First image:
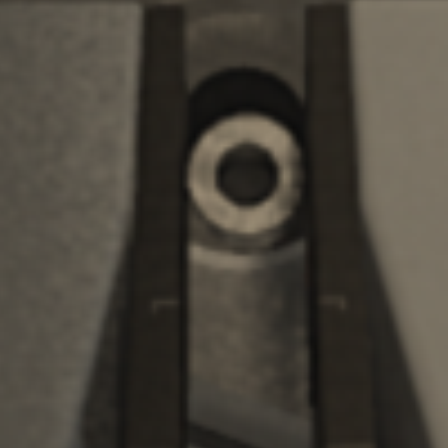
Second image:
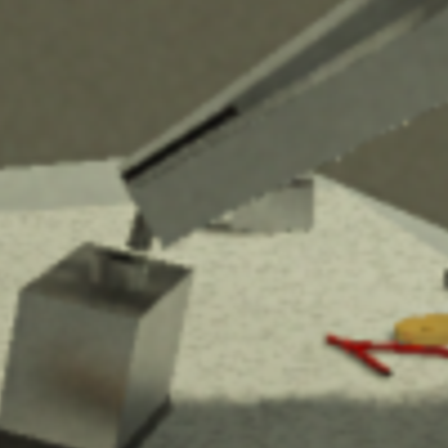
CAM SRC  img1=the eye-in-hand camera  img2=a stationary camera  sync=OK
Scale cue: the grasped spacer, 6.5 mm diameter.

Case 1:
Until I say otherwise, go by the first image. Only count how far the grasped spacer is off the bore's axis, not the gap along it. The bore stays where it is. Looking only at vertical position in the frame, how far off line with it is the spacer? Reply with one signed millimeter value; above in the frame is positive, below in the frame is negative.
-4.1 mm

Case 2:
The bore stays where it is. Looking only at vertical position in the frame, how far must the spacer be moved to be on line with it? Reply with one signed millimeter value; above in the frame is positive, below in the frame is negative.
+4.1 mm

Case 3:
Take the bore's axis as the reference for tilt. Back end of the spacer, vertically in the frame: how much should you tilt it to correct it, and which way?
6°, up

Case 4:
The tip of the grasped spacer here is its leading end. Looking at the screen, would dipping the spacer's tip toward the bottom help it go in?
Yes
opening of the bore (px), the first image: (243, 131)
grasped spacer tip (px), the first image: (247, 192)
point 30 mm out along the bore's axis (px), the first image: (249, 24)
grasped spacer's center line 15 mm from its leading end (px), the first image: (247, 176)
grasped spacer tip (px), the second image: (137, 248)
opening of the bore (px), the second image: (120, 256)
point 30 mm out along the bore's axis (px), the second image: (141, 144)
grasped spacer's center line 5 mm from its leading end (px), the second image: (143, 230)
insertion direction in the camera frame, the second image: [-0.18, 0.95, 0.27]
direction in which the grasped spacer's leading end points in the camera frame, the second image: [-0.27, 0.92, 0.27]
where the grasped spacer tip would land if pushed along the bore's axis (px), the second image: (135, 259)
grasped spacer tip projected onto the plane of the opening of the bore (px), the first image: (246, 200)
